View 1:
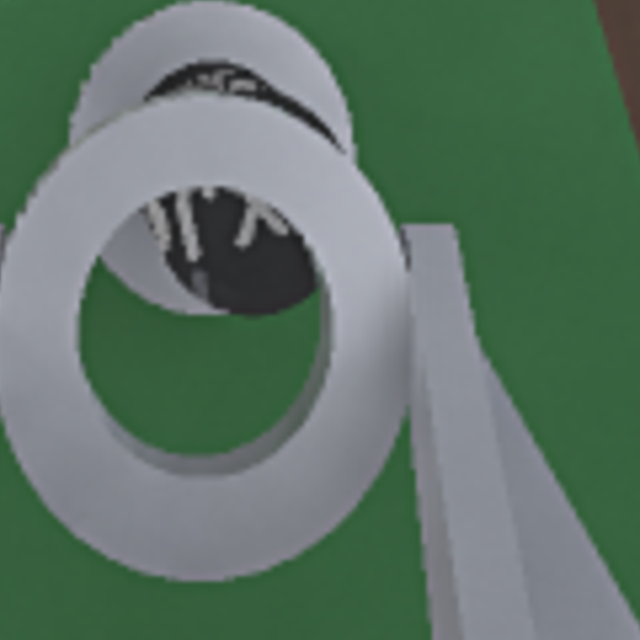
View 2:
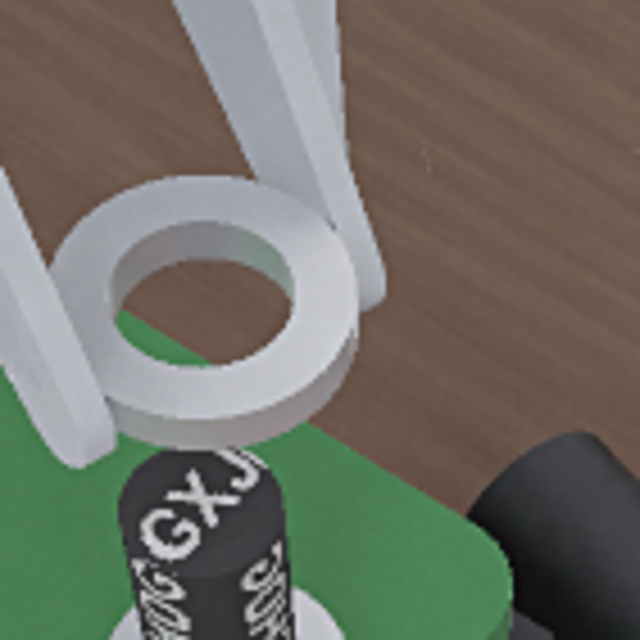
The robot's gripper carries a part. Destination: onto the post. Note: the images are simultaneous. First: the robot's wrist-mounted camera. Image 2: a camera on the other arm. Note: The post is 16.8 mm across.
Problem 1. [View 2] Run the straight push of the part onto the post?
No. Shift the part 2.9 mm to the left and 7.2 mm toward the viewer. Then guide it straight on.
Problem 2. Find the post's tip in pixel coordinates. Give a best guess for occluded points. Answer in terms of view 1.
x=256, y=204
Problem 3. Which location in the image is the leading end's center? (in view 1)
x=199, y=313
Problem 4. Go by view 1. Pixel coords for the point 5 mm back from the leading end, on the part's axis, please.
x=206, y=328
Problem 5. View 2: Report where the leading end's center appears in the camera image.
x=206, y=329
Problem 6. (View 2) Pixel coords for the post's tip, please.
x=199, y=496
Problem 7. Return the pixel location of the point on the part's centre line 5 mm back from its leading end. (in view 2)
x=201, y=294
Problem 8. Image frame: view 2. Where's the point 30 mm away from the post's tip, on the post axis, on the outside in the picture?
x=169, y=296
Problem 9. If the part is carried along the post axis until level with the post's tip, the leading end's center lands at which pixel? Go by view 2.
x=220, y=435
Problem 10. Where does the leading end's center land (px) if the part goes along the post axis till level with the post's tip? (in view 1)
x=179, y=270
